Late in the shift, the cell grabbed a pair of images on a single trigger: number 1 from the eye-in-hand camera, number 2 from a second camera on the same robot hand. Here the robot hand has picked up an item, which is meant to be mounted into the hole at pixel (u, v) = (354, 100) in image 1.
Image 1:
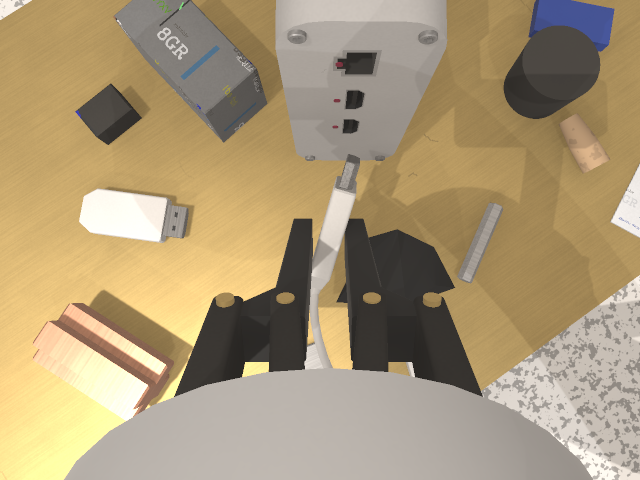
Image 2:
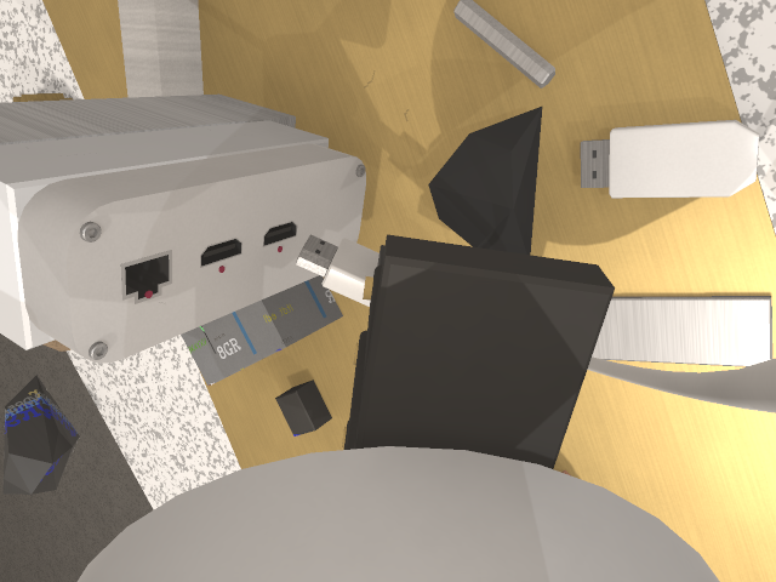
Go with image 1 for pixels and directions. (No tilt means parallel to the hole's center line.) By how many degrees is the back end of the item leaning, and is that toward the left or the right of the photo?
17°, toward the left.

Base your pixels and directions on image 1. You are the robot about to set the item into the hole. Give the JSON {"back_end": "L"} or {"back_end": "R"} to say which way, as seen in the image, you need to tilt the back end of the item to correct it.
{"back_end": "R"}

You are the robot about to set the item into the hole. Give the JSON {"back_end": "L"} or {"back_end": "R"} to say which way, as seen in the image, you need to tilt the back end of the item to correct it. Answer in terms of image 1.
{"back_end": "R"}

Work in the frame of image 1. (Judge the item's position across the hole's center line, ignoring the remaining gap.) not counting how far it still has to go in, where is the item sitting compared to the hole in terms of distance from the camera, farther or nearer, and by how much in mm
farther, 19 mm

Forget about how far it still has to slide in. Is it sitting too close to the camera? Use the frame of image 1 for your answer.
No

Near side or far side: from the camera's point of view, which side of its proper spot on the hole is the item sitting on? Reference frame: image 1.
Far side

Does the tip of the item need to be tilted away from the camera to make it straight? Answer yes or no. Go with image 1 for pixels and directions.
yes

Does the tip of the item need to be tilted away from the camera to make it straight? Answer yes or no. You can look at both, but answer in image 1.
yes
